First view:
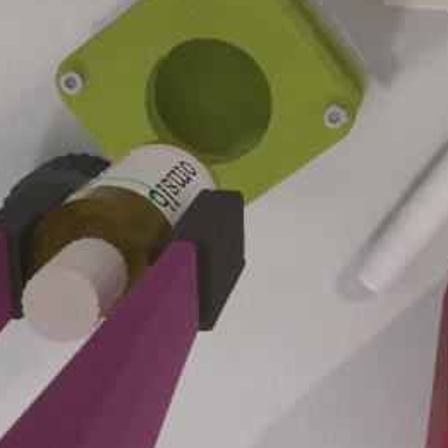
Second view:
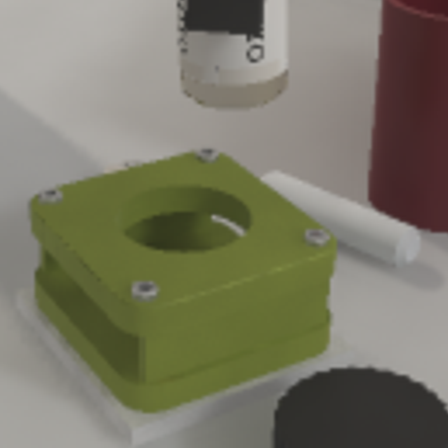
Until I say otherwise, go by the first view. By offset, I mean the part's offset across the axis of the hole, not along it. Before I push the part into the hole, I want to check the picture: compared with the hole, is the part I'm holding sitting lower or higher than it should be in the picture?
lower

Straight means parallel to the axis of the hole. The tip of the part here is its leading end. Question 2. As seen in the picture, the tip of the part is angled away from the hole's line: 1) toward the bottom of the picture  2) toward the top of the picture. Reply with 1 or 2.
1

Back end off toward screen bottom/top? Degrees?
Toward screen top, 3°

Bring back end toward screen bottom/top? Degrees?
Toward screen bottom, 3°
